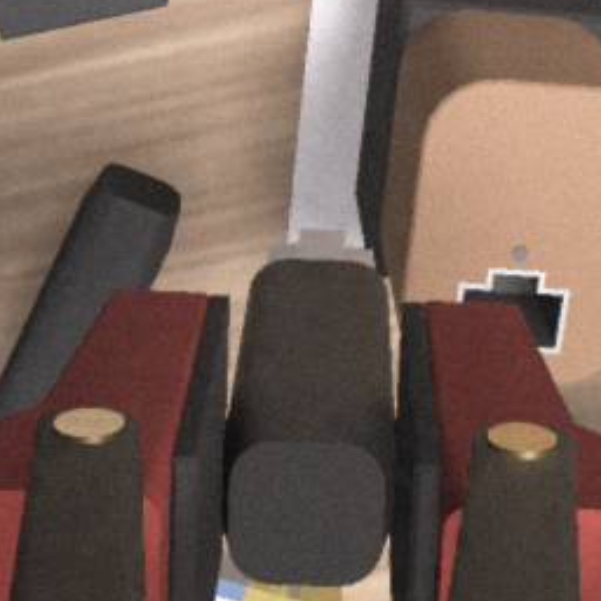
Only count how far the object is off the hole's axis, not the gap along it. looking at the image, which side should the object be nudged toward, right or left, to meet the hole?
right
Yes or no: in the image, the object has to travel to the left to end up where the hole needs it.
No
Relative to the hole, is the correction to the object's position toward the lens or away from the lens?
Away from the lens
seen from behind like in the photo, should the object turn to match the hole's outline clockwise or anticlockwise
clockwise
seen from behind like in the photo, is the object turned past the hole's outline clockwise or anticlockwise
anticlockwise
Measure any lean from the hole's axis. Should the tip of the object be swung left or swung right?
It should be swung left.
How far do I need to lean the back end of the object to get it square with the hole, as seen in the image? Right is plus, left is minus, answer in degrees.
3°
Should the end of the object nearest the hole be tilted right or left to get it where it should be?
left
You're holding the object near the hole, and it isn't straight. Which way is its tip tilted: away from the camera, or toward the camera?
away
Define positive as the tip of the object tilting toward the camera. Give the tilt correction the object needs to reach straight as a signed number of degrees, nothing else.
6
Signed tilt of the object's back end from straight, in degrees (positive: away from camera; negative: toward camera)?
-6°
